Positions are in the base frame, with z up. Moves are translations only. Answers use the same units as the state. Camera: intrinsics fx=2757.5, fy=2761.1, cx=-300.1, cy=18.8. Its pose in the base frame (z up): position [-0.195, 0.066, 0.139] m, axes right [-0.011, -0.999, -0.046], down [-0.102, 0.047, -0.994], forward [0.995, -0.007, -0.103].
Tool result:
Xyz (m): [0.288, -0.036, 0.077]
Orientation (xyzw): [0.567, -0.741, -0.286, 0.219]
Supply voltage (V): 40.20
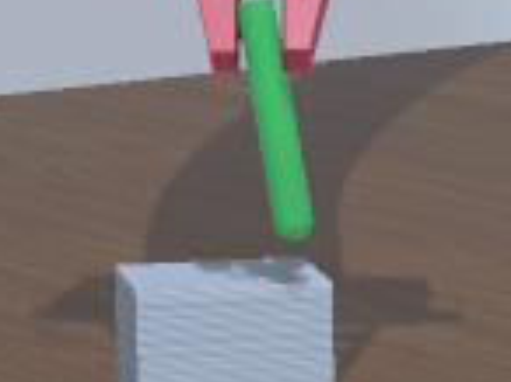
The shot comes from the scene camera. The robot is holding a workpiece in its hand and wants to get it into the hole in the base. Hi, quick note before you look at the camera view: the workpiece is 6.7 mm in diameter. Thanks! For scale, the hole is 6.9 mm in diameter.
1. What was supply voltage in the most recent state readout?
40.20 V
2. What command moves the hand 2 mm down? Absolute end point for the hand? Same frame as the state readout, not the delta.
[0.288, -0.036, 0.075]
